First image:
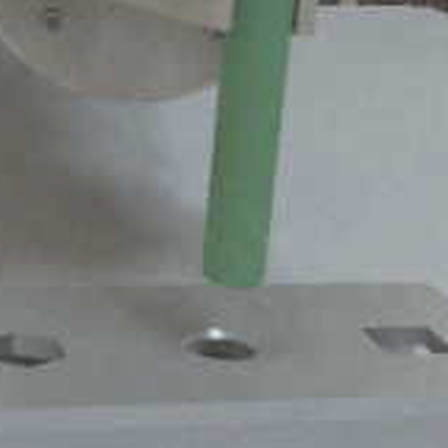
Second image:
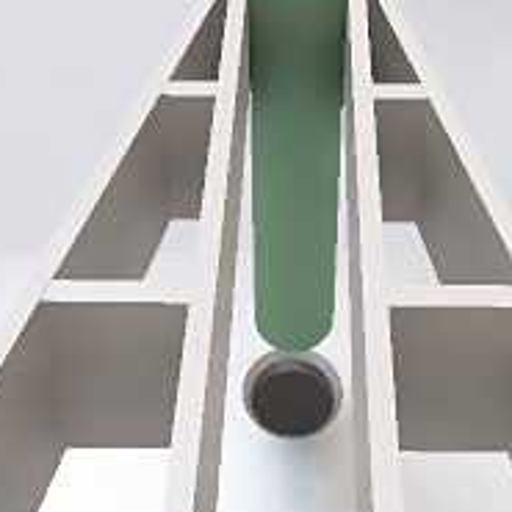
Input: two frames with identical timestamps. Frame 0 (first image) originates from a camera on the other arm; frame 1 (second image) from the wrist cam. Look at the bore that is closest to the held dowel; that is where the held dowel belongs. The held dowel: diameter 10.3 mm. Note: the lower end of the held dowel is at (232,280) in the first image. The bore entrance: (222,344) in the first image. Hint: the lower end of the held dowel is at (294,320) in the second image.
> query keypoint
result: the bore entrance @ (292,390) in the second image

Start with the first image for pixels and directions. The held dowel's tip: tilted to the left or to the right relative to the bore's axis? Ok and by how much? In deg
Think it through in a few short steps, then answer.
Tip at (232,280)
30 mm back along its center line: (251,95)
If it were straight, that would be at (249,96)
The difference has a component of 1.4 px to the right
At about 6.48 px/mm, that's 1.4 / 6.48 = 0.2 mm
Its top leans asin(0.2 / 30) = 0° that way
=> 0°
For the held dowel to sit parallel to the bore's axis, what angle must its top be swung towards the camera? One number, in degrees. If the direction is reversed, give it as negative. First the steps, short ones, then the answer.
Tip at (232,280)
30 mm back along its center line: (251,95)
If it were straight, that would be at (249,96)
The difference has a component of 1.7 px further from the camera
At about 1.44 px/mm, that's 1.7 / 1.44 = 1.2 mm
Its top leans asin(1.2 / 30) = 2° that way, so its tip points nearer to the camera
=> 2
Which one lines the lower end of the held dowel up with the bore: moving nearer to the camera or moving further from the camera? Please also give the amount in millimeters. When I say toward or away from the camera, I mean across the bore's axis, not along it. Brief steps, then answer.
The first image: tip at (232,280), bore at (222,344)
The second image: tip at (294,320), bore at (292,390)
Let g be the gap along the axis, d the offset away from the first image's camera, and s the offset to the right in the first image
s ≈ 0.6 mm
In the first image it looks 10.4 mm out along the axis: 0.93 g + 0.36 d = 10.4
In the second image it looks 8.2 mm out along the axis: 0.57 g - 0.79 d + 0.21 s = 8.2
Solving: g = 11.8 mm, d = -1.7 mm
=> Further, 1.7 mm
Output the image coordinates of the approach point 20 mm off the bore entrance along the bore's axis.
(233,228)
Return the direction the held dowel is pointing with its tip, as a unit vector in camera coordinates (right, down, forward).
[-0.11, 0.92, 0.37]
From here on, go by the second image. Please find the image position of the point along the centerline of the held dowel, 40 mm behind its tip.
(296,86)
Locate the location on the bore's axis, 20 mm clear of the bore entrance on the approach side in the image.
(296,287)
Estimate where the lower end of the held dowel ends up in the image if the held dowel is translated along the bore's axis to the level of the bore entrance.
(292,379)
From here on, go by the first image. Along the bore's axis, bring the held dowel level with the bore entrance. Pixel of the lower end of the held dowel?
(225,348)
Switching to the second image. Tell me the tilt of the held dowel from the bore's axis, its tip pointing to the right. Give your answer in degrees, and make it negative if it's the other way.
1
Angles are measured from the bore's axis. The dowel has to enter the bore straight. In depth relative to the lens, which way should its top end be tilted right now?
Away from the lens
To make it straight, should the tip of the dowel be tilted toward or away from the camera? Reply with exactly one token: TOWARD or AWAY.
TOWARD
